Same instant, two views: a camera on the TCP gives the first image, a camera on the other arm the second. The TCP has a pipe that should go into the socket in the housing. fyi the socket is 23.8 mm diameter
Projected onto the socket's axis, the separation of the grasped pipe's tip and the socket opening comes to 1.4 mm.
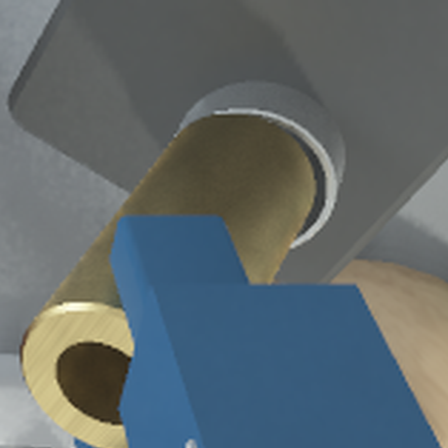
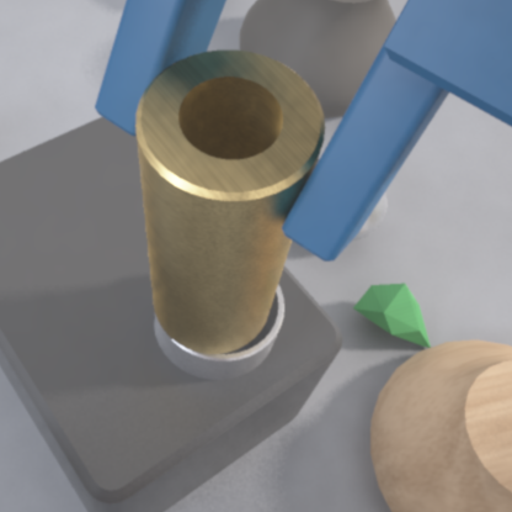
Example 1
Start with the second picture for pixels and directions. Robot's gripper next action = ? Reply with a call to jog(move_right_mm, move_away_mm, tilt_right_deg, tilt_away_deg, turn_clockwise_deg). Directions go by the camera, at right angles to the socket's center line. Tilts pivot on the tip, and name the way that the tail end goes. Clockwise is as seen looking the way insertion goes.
jog(1.7, 0.8, 2, 6, 0)
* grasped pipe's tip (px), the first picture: (236, 181)
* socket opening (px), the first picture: (245, 186)
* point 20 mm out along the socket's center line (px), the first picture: (218, 255)
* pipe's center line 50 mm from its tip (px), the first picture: (115, 364)
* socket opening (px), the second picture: (220, 300)
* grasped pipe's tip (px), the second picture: (211, 298)
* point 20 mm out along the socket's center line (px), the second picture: (233, 244)
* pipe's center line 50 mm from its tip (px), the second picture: (228, 138)
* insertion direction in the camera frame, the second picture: [-0.07, 0.50, 0.86]
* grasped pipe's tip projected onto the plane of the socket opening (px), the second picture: (211, 301)
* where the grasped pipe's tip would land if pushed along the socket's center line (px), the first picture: (238, 177)
